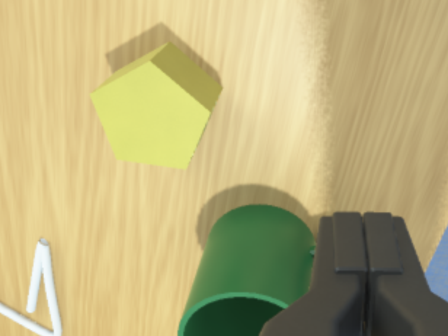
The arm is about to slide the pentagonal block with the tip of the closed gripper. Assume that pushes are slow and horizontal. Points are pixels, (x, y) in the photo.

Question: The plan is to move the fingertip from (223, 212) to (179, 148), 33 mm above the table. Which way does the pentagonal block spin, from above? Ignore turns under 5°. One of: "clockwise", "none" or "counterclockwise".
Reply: none
